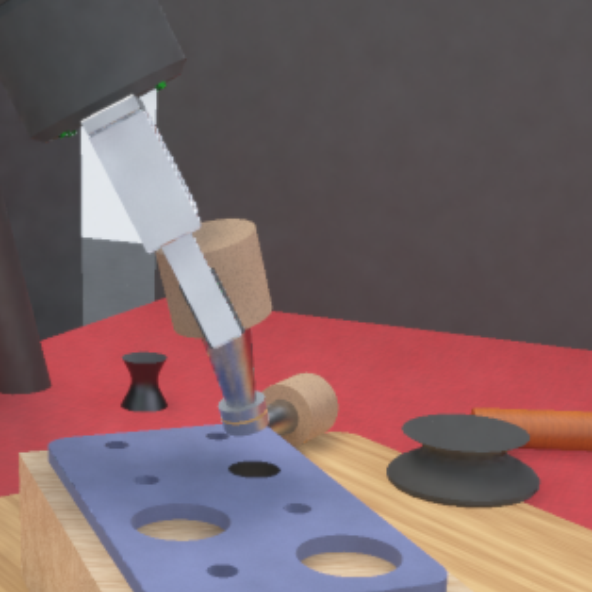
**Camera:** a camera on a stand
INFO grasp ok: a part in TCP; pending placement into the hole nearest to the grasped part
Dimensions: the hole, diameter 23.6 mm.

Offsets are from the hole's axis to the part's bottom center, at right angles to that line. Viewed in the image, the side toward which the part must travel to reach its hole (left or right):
Right
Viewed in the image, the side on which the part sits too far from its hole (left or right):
Left
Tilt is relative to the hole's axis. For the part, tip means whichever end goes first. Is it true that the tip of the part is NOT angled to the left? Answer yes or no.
yes
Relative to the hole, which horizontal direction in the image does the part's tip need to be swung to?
Left
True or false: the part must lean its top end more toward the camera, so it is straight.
False
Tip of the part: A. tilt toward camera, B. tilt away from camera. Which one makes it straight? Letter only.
A
